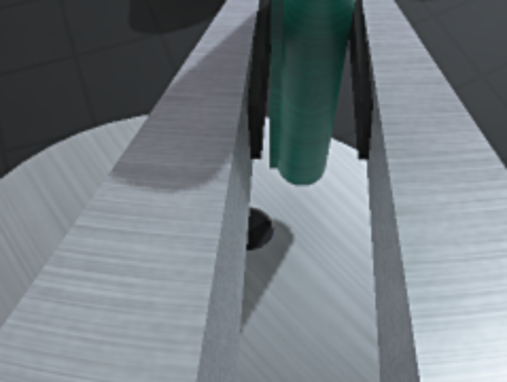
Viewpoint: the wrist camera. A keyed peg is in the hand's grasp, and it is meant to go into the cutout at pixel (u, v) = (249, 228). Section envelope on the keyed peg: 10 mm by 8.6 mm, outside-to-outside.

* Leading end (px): [301, 164]
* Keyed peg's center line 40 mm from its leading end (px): [314, 43]
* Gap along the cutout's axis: 10.5 mm
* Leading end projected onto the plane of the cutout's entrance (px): [299, 189]
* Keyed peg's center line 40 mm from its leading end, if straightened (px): [312, 23]
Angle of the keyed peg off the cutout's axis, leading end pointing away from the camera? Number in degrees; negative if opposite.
5
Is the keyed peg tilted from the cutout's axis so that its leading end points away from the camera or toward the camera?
Away
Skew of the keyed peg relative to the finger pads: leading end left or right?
Left
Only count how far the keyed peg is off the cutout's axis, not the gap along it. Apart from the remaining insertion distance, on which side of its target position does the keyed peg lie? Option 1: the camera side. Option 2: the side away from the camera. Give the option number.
2
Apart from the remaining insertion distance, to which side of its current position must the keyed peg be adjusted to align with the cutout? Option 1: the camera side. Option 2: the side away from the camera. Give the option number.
1
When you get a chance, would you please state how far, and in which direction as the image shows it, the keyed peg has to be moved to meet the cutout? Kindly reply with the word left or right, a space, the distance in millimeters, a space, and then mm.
left 9.2 mm
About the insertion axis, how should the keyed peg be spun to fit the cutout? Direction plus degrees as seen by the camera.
CCW 42°
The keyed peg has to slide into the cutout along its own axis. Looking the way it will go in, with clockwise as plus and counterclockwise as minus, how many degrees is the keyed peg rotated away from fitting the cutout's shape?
+42°
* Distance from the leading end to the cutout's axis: 12.6 mm
